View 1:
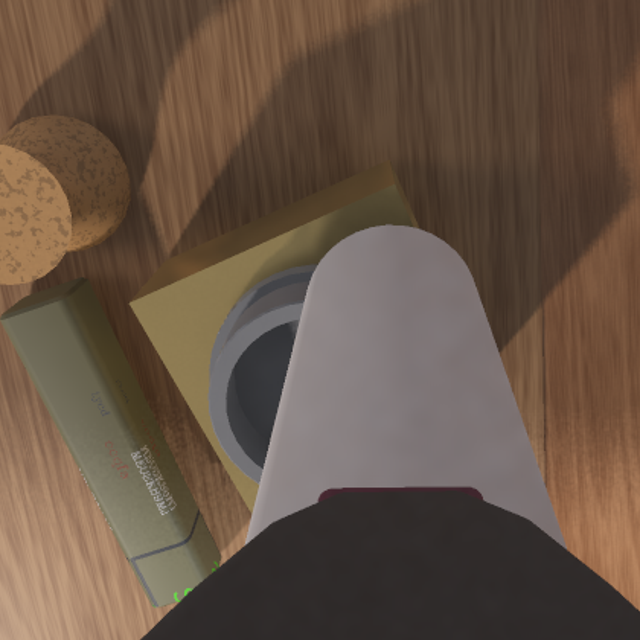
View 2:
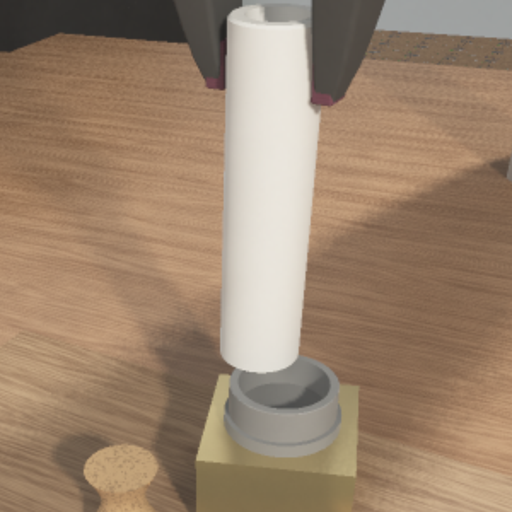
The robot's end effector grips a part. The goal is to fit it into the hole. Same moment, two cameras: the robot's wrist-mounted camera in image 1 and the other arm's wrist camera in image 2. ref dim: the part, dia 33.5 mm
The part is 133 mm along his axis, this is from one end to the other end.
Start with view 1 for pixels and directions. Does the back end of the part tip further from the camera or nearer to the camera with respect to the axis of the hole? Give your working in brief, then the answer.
Leading end at [392, 310]
50 mm back along its center line: [397, 426]
If it were straight, that would be at [403, 417]
The difference has a component of 9.4 px further from the camera
At about 6.51 px/mm, that's 9.4 / 6.51 = 1.4 mm
Its back end leans asin(1.4 / 50) = 2° that way, so its leading end points nearer to the camera
So: further

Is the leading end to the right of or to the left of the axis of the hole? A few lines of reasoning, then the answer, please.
Leading end at [392, 310], hole at [319, 405]
Gap along the axis ≈ 0.7 mm
Pushed straight in, it lands at [392, 308]
Its miss has a component of 70.7 px to the right
Scale that way ≈ 5.06 px/mm
Offset = 70.7 / 5.06 = 14.0 mm
So: right

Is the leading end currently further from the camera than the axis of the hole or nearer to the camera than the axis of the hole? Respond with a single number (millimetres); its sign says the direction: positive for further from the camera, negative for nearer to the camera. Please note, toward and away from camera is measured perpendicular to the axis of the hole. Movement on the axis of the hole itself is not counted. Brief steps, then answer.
View 1: leading end at [392, 310], hole at [319, 405]
View 2: leading end at [259, 350], hole at [284, 382]
Let g be the gap along the axis, d the offset away from view 1's camera, and s the offset to the right in view 1
s ≈ 14.0 mm
In view 1 it looks -19.9 mm out along the axis: 0.41 g + 0.91 d - 0.09 s = -19.9
In view 2 it looks 13.1 mm out along the axis: 0.83 g - 0.27 d + 0.49 s = 13.1
Solving: g = 0.7 mm, d = -20.8 mm
So: -20.8
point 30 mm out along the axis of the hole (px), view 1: [310, 477]
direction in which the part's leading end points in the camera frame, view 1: [-0.03, -0.39, 0.92]
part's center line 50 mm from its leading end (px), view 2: [265, 243]
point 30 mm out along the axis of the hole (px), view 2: [287, 317]
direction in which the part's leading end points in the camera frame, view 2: [0.02, 0.79, 0.61]
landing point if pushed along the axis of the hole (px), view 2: [259, 351]
